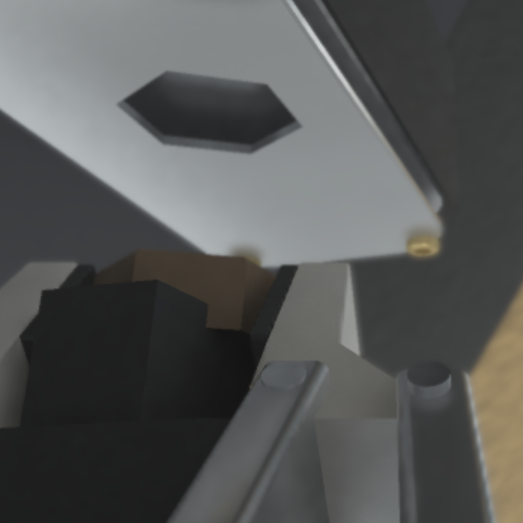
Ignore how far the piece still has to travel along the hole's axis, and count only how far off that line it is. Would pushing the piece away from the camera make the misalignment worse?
No
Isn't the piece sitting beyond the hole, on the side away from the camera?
No
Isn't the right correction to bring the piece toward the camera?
No
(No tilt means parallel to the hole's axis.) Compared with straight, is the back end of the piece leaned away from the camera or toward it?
Away from the camera
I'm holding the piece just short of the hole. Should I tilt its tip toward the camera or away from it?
Away from the camera.
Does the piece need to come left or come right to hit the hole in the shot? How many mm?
Right, 1 mm
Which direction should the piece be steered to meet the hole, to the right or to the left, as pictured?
It should be steered to the right.
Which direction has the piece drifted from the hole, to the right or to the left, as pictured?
It has drifted to the left.
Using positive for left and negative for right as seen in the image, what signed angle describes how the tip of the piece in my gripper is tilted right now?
-2.8°
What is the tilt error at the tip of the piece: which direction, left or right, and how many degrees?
Right, 2.8°
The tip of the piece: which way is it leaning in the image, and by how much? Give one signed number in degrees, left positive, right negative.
-2.8°
